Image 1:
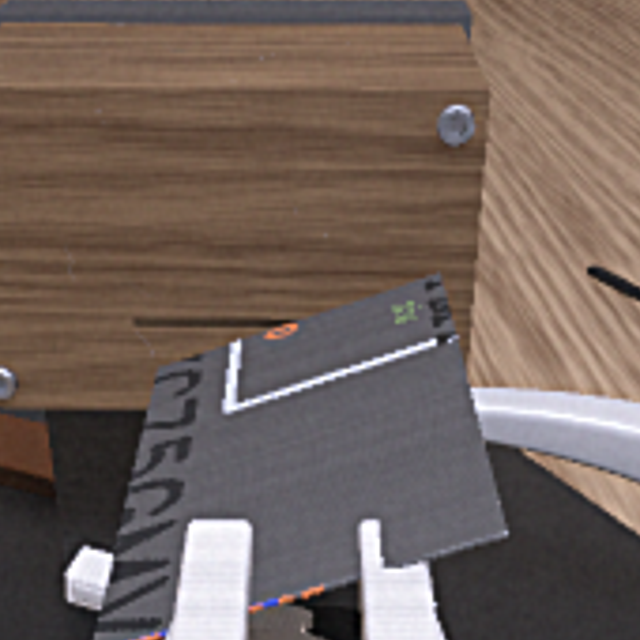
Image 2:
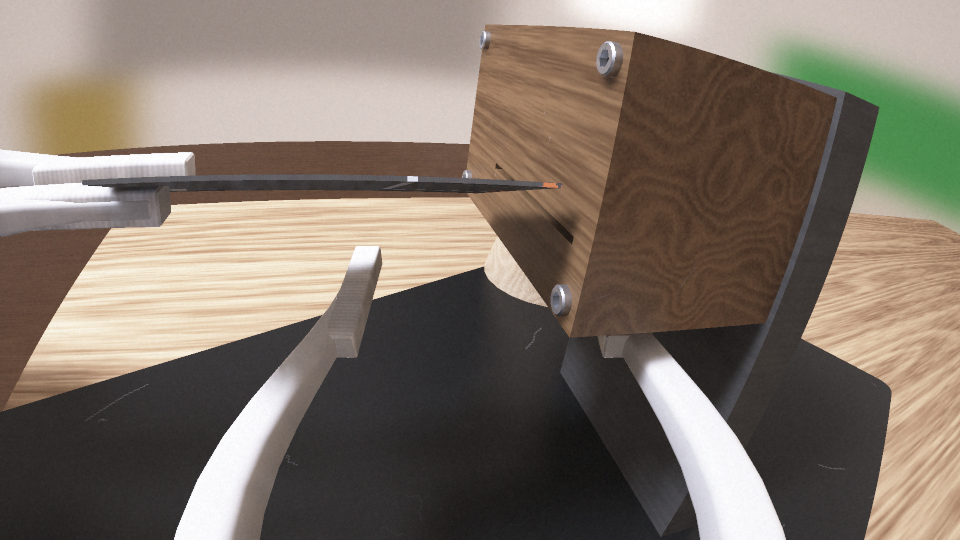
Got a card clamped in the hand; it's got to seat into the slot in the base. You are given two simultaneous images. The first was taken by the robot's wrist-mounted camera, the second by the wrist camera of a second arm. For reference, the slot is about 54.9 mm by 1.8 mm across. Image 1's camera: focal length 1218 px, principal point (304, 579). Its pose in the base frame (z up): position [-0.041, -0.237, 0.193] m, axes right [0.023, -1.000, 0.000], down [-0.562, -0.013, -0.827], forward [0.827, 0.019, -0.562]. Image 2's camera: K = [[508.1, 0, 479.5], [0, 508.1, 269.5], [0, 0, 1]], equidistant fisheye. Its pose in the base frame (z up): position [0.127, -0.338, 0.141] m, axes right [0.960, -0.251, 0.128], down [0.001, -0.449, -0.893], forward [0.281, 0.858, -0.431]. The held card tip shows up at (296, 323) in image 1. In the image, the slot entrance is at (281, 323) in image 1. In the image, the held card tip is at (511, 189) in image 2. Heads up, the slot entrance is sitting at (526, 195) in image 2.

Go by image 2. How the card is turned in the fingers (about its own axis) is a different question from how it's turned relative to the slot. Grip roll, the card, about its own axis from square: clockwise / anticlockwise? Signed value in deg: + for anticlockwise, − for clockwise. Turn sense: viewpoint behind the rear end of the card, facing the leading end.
19.6
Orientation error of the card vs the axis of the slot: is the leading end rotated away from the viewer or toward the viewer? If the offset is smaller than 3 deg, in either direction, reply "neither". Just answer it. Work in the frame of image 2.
neither
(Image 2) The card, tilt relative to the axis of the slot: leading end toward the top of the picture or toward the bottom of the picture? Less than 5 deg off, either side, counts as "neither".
neither
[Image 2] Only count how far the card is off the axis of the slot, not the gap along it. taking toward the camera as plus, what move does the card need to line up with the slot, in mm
-3.5 mm
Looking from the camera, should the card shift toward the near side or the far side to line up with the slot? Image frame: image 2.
Far side
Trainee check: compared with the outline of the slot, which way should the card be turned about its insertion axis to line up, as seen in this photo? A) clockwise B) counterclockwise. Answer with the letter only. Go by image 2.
A
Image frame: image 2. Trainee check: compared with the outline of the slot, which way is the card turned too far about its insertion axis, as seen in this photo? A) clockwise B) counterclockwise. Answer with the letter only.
B
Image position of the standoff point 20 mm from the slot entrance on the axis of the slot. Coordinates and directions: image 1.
(277, 368)
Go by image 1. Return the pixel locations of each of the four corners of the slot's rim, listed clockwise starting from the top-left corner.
(136, 317), (427, 320), (426, 329), (137, 326)
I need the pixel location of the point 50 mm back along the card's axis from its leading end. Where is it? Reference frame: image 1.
(294, 456)
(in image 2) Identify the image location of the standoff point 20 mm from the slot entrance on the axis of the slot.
(446, 192)
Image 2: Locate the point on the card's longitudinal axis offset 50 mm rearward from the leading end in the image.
(290, 184)
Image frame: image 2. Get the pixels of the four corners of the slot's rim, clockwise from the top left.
(496, 163), (572, 235), (570, 243), (495, 169)
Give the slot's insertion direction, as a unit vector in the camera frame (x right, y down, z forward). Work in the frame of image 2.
[0.96, 0.00, 0.28]
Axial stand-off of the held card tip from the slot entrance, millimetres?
5.4 mm
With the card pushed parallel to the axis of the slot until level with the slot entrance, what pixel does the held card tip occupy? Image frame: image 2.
(532, 190)
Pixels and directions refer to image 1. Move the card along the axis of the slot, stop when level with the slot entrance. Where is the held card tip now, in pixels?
(297, 311)
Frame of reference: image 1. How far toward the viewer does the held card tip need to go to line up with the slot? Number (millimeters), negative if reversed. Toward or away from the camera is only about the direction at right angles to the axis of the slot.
-2.6
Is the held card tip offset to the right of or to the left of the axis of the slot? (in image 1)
Right
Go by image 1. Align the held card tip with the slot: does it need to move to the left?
Yes
